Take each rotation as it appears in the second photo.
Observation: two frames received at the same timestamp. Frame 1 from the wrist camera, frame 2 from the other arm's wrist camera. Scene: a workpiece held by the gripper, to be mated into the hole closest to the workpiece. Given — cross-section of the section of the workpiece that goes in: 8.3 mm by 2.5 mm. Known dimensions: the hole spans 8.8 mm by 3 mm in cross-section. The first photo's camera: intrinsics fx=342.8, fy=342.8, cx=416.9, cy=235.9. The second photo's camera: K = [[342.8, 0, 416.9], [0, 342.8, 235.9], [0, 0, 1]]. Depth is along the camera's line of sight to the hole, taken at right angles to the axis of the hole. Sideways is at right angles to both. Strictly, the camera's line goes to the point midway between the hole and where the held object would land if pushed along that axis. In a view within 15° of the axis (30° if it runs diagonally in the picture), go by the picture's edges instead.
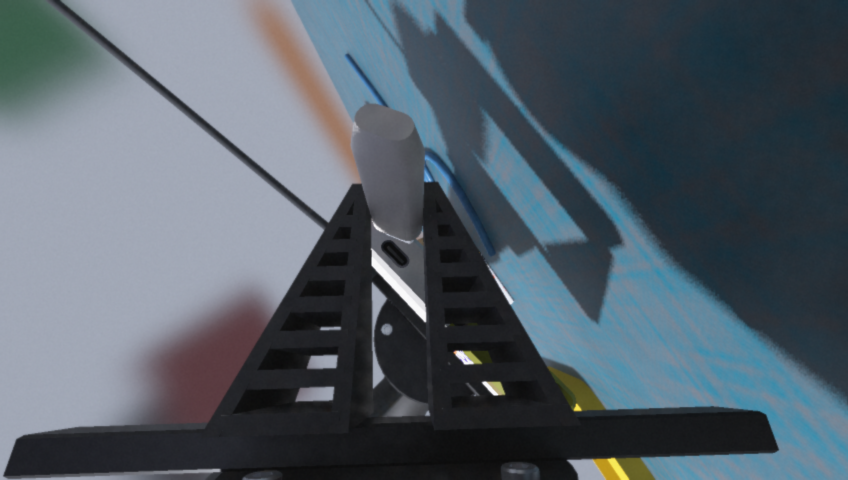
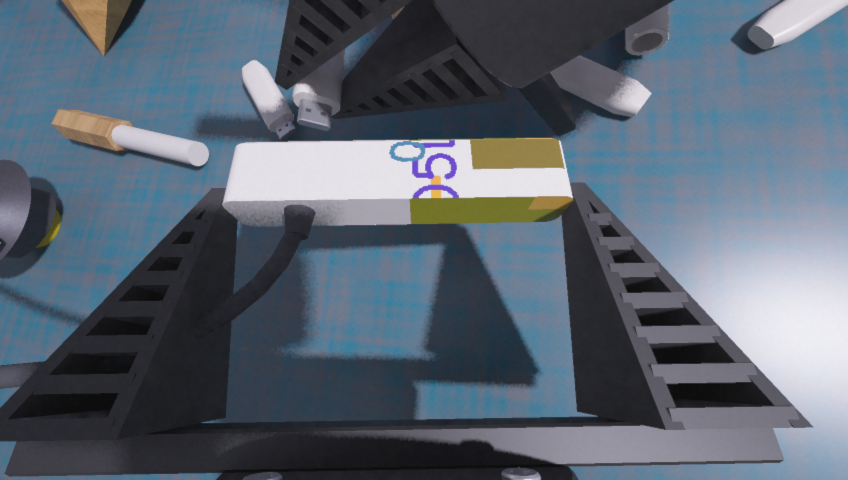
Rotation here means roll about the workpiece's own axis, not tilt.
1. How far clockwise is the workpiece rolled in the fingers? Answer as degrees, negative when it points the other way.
-25
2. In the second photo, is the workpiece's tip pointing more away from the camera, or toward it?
toward
